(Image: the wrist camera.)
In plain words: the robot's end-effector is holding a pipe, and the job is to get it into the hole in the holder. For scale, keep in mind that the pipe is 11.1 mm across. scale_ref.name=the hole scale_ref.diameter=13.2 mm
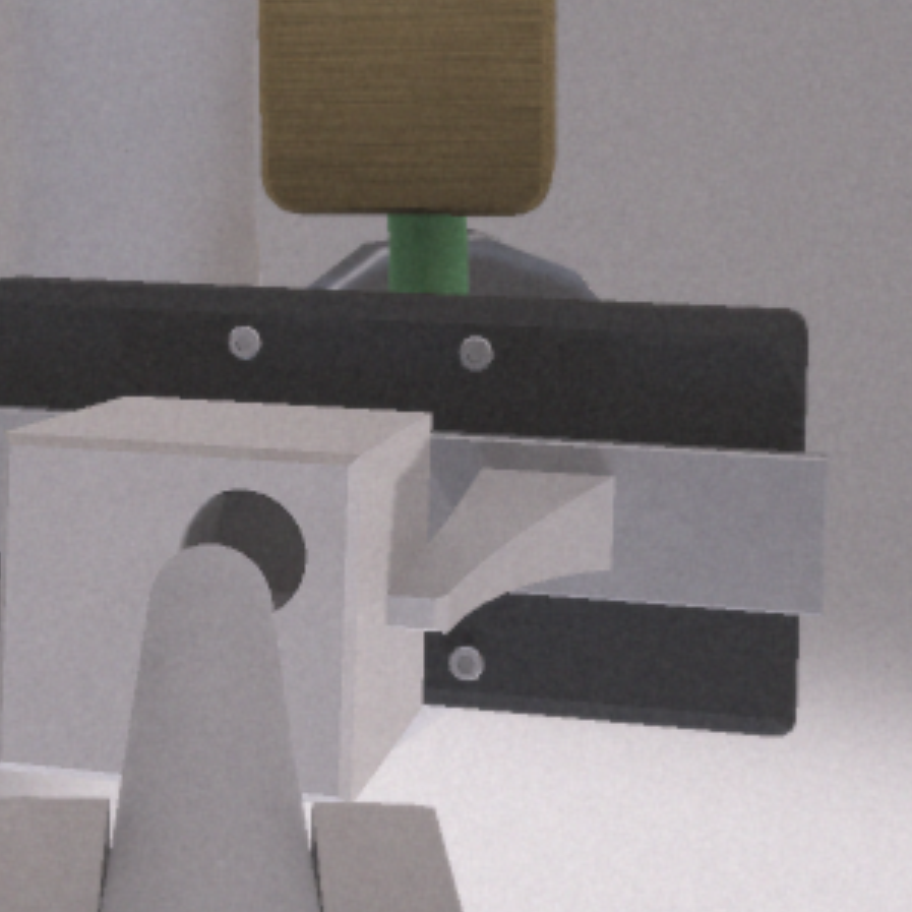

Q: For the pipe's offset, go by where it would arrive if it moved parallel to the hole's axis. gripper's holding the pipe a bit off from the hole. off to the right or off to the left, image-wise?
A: to the right
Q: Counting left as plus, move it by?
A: 3.3 mm
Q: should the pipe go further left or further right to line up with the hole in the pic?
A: further left
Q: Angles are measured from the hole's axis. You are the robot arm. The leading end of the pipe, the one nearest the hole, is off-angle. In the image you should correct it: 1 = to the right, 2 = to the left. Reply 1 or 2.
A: 1
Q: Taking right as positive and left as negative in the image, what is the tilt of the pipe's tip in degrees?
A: -13.1°
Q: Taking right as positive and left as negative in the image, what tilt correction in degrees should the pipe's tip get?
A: 13.1°
